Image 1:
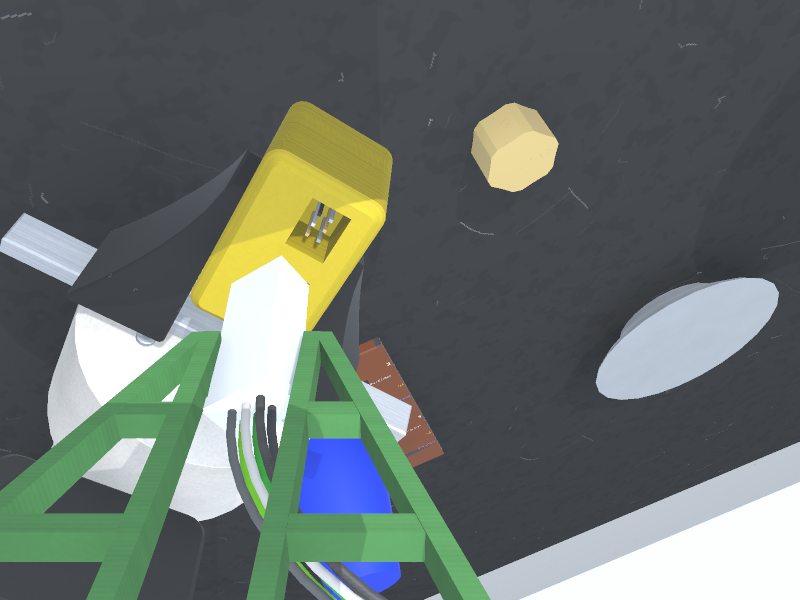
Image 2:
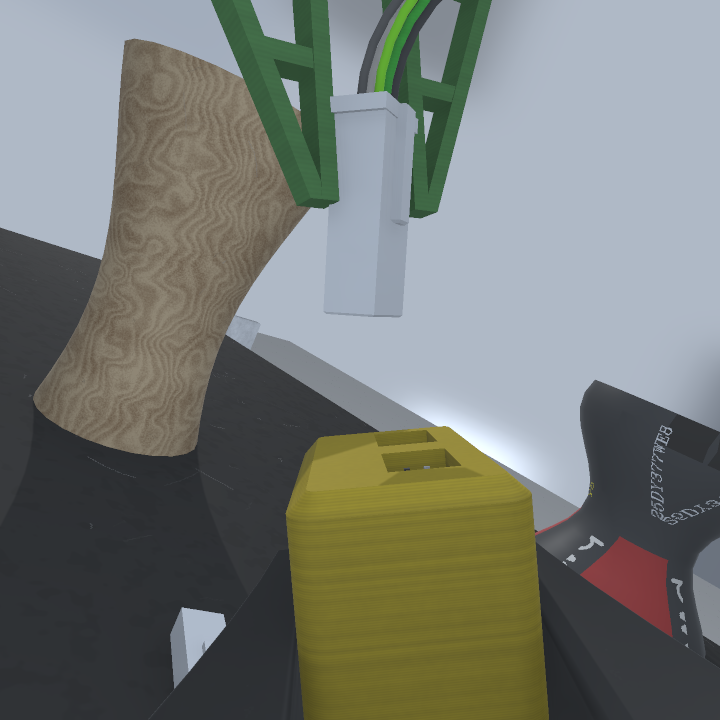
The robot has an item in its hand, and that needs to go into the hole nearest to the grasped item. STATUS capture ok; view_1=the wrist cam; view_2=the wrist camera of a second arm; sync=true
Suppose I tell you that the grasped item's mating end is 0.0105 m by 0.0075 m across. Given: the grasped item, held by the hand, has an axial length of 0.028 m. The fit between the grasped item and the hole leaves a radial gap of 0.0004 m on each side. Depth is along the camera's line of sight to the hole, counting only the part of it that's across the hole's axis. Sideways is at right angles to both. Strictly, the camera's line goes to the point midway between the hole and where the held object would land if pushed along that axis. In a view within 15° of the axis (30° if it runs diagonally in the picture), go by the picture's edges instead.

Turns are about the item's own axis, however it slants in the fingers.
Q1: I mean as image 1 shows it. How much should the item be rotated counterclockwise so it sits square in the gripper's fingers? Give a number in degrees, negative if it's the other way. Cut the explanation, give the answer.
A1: -31.9

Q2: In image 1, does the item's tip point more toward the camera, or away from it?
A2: Away

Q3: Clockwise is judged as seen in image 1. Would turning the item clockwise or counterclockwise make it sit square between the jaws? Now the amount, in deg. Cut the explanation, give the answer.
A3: Clockwise, 31.9°

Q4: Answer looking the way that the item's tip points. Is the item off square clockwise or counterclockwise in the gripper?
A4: Counterclockwise

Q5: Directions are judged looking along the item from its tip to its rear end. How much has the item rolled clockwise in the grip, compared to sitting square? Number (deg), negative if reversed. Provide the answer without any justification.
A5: 31.9
